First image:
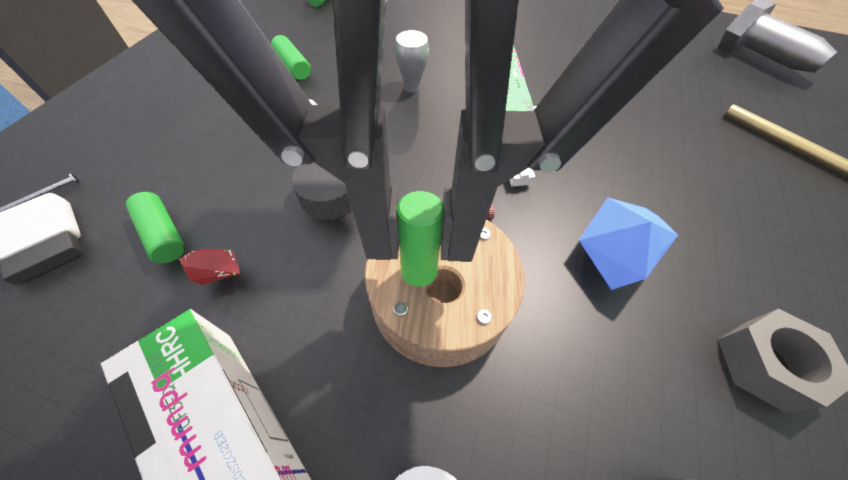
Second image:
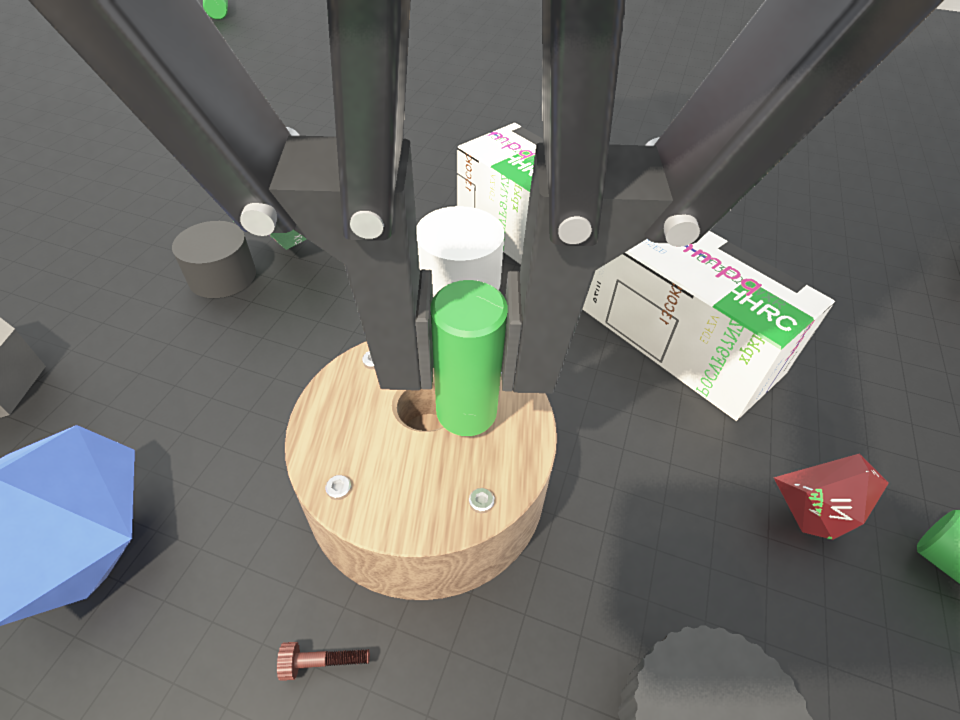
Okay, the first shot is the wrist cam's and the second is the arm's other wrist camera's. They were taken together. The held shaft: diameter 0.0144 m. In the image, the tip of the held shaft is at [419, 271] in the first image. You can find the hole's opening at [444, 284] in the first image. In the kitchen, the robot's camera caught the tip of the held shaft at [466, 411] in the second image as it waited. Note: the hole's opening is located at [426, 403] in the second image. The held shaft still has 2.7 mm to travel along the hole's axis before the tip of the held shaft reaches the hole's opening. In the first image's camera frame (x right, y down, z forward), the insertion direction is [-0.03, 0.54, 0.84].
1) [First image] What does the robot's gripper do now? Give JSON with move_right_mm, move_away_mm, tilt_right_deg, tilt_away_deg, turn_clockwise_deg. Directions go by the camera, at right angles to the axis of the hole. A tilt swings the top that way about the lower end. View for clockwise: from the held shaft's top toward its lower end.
{"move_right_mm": 10.2, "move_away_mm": -3.2, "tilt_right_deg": 1, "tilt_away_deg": -4, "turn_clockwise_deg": 0}
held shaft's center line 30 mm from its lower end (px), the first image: [420, 222]
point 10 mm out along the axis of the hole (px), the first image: [446, 272]
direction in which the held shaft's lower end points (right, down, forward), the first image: [-0.02, 0.60, 0.80]
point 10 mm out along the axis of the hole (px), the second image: [424, 377]
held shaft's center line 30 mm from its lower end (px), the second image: [468, 330]
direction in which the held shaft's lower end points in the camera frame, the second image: [-0.02, 0.60, 0.80]
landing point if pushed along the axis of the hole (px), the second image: [466, 417]
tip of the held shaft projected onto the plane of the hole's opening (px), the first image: [418, 274]
